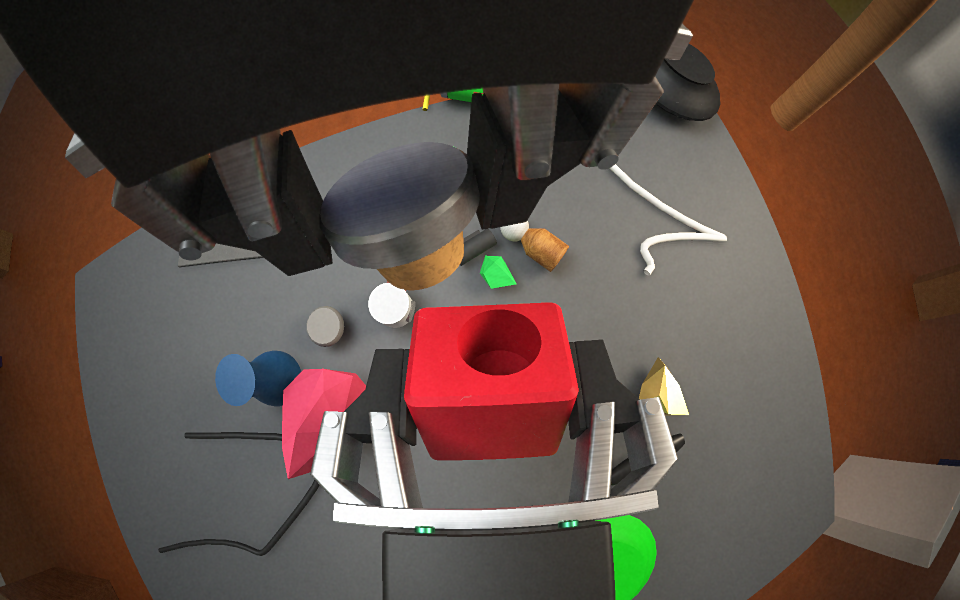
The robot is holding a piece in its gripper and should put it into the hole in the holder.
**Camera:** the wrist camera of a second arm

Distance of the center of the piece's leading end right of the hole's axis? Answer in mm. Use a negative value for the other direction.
-18.5

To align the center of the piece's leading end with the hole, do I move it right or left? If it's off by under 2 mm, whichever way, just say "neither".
Right

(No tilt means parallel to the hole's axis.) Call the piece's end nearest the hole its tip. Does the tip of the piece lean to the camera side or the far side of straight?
It leans to the far side, by 6°.

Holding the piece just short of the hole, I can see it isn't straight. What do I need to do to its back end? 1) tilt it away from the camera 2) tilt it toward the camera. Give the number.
1

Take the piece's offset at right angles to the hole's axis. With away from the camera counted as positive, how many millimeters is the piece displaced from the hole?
4.6 mm

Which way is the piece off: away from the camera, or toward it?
away

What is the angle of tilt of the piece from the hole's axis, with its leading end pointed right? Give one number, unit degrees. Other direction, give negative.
9

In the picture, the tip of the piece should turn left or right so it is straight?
left

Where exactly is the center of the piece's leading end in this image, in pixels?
(422, 257)

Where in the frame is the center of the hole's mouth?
(499, 340)

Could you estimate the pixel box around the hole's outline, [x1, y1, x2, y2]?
[457, 309, 541, 375]

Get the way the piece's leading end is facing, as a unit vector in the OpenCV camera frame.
[0.19, 0.61, 0.77]

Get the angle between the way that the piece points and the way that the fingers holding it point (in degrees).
24

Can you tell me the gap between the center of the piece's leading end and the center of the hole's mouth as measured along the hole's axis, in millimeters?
30.8

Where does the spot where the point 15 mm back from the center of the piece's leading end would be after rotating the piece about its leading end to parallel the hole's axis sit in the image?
(413, 205)

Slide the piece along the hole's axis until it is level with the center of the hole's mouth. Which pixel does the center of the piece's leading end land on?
(437, 335)
